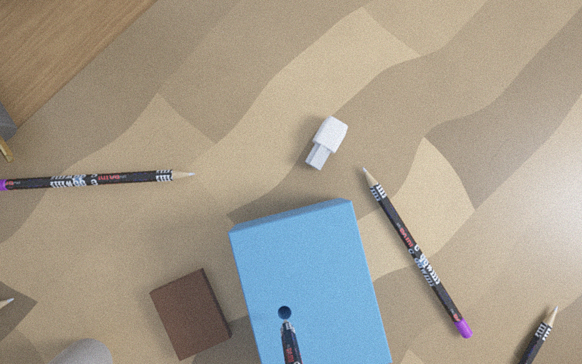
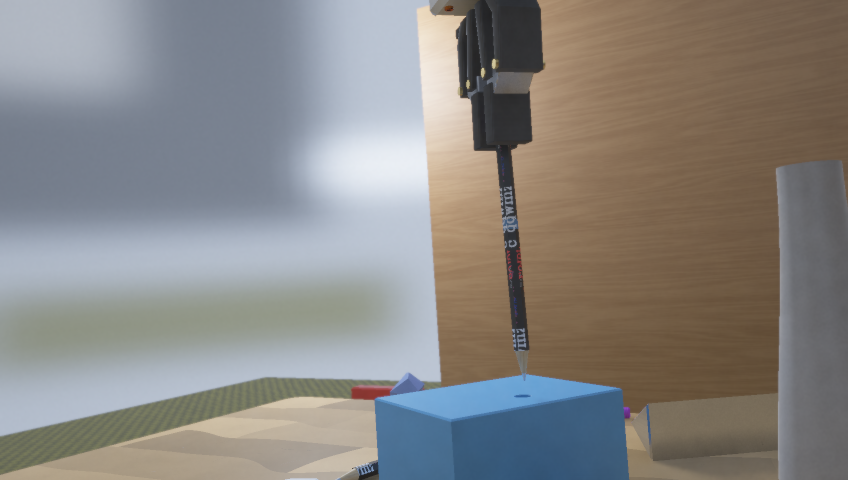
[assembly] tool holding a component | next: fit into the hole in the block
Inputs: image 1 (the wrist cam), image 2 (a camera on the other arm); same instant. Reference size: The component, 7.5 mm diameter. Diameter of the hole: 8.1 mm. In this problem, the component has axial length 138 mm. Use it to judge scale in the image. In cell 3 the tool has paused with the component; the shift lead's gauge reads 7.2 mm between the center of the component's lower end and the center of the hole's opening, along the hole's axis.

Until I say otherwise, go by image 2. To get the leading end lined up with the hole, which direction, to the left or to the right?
left
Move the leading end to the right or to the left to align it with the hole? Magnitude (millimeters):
1 mm left
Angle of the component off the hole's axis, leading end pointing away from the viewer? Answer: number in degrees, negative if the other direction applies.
-3
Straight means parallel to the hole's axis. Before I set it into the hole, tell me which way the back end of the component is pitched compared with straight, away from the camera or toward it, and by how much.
Away from the camera by 3°
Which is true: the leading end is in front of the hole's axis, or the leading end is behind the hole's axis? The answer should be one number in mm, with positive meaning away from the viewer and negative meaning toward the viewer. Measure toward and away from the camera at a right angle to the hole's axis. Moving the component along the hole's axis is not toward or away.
1
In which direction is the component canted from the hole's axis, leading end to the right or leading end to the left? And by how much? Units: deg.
1 degree right
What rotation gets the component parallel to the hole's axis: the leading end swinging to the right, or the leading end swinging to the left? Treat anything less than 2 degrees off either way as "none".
none
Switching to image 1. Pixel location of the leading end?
(285, 319)
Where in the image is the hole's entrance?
(284, 312)
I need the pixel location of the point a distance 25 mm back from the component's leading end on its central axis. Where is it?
(288, 335)
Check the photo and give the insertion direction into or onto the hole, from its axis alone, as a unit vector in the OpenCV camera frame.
[-0.03, 0.00, 1.00]
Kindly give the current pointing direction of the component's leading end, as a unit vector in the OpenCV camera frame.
[-0.08, 0.00, 1.00]
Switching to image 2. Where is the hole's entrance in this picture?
(522, 396)
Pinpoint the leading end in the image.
(524, 380)
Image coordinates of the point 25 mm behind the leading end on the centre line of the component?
(519, 328)
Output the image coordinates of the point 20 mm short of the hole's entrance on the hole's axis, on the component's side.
(519, 354)
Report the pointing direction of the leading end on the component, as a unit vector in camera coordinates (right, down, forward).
[0.08, 0.99, -0.10]
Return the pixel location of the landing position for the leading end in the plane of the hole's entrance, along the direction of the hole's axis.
(525, 395)
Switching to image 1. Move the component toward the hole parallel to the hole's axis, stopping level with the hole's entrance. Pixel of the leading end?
(284, 315)
